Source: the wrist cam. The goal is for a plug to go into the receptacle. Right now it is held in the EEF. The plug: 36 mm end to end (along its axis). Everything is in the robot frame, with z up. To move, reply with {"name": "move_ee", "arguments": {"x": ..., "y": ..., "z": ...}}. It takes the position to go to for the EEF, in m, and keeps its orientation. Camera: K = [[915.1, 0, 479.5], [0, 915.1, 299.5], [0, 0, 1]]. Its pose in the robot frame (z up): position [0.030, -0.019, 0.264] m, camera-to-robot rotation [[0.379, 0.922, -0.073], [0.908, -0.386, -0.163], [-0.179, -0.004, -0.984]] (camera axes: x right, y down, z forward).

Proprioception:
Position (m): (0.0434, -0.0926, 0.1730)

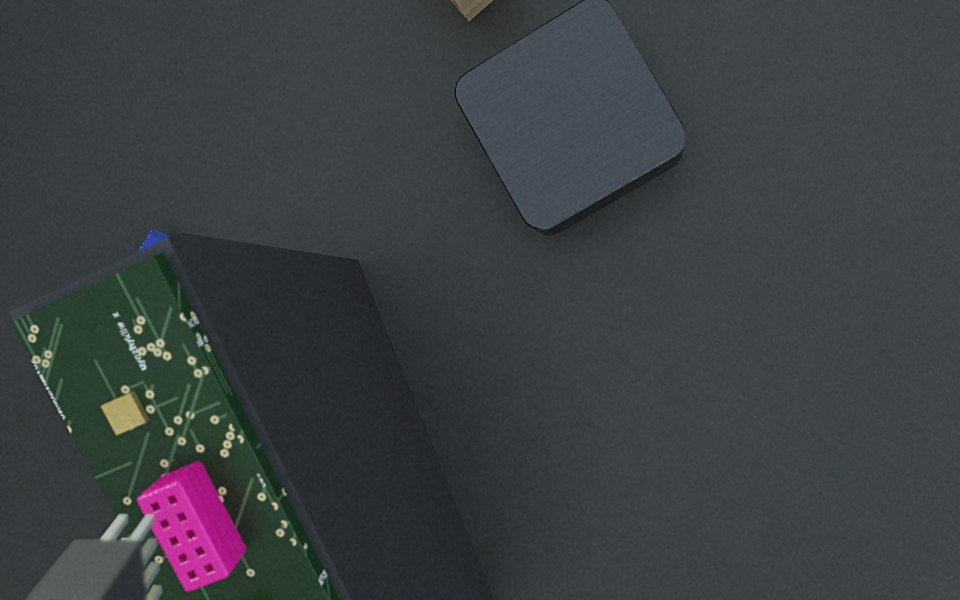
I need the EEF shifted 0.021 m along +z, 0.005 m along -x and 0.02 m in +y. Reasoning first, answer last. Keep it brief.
Now at (0.0434, -0.0926, 0.1730)
Move by (-0.0050, 0.0200, 0.0210)
x: 0.0434 - 0.0050 = 0.0384
y: -0.0926 + 0.0200 = -0.0726
z: 0.1730 + 0.0210 = 0.1940
Final answer: {"name": "move_ee", "arguments": {"x": 0.0384, "y": -0.0726, "z": 0.1940}}
